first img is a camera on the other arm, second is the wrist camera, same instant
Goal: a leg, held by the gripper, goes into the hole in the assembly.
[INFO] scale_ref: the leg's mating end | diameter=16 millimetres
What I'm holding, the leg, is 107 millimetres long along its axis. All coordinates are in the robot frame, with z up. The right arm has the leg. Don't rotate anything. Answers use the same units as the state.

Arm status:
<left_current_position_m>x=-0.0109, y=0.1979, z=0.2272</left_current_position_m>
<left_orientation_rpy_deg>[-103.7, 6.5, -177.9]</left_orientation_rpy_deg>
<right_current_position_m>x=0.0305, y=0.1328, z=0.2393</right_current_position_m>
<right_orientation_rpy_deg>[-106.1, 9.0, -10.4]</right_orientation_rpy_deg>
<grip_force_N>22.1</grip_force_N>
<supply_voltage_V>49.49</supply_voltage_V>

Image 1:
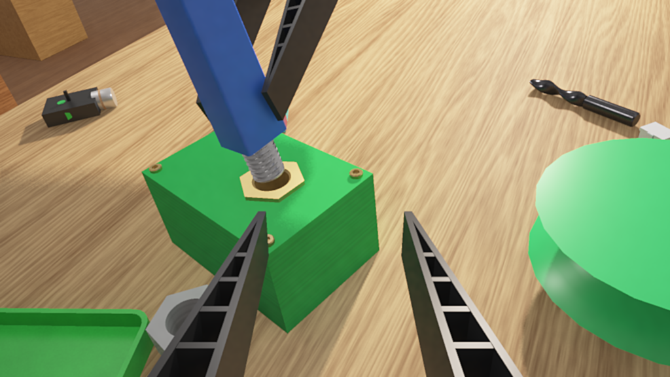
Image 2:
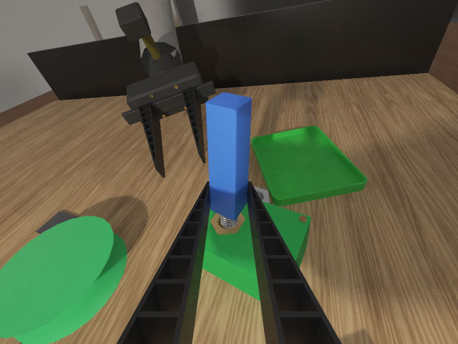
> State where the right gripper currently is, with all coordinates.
x=0.0305, y=0.1328, z=0.2393

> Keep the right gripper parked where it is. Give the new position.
x=0.0305, y=0.1328, z=0.2393
